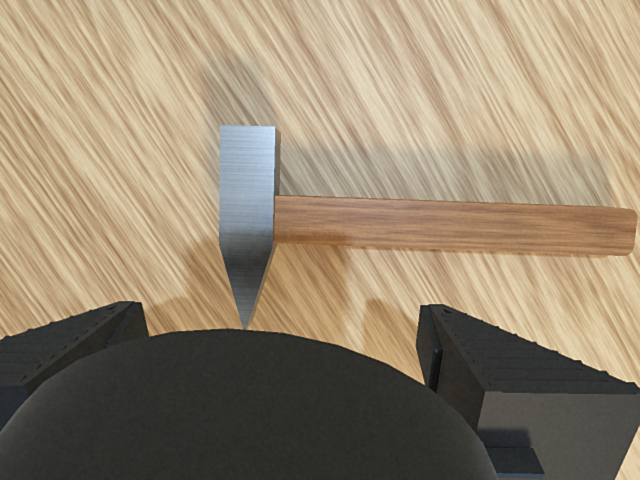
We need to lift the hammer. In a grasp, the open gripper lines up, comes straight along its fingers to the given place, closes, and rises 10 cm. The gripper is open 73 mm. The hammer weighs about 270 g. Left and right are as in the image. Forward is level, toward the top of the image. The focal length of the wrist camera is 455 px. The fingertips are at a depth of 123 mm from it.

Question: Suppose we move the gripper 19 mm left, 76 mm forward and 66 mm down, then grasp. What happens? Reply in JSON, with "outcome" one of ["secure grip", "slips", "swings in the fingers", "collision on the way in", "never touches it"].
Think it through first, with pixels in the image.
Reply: Open fingertips: (156, 83) and (341, 83)
Their height above the table: 18 mm
Way in: clear.
Between the pads: nothing. They close 7 mm to the side of it.
Answer: {"outcome": "never touches it"}
